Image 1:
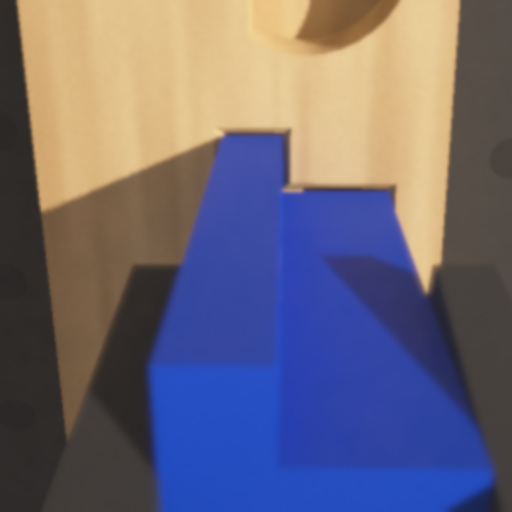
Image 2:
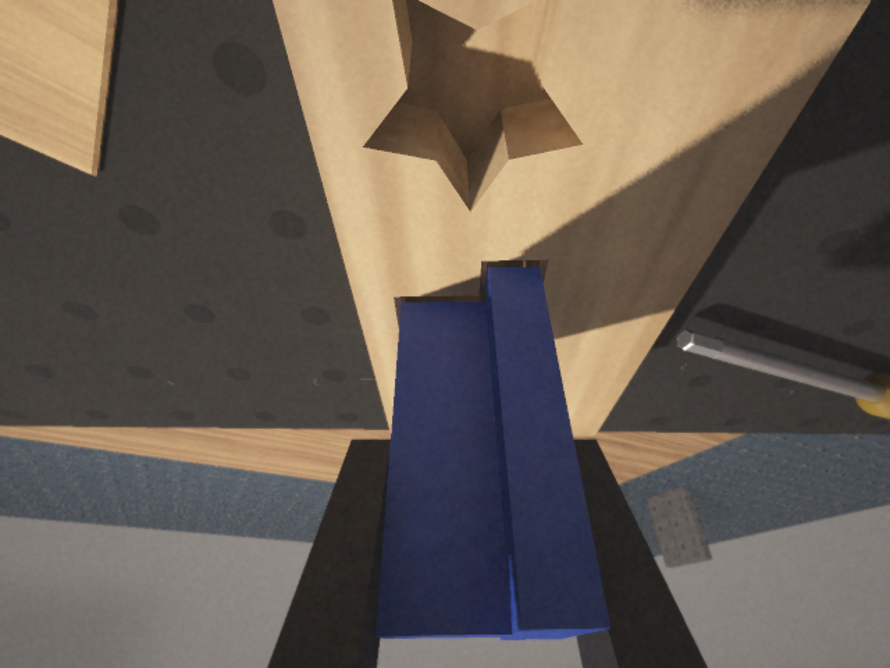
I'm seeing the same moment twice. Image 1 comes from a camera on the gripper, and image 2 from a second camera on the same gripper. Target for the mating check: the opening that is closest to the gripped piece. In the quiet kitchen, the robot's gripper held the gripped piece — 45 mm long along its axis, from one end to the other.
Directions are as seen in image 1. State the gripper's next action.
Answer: It's lined up and straight, so push it straight in.
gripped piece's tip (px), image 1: (305, 212)
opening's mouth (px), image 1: (305, 212)
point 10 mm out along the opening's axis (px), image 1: (307, 248)
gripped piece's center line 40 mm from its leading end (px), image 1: (319, 448)
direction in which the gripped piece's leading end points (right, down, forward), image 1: [0.02, -0.27, 0.96]
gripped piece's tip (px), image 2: (466, 313)
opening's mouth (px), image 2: (466, 312)
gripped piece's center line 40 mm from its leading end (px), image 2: (478, 584)
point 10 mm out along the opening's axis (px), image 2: (468, 361)
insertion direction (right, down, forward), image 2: [-0.01, -0.80, 0.60]
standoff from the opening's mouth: 0.000 m
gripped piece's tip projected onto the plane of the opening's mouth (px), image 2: (466, 312)
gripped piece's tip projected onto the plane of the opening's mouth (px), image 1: (305, 211)

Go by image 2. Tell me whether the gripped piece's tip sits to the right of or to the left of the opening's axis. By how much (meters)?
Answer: 0.000 m

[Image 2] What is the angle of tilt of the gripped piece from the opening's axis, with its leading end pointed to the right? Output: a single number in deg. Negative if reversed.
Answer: 0.1
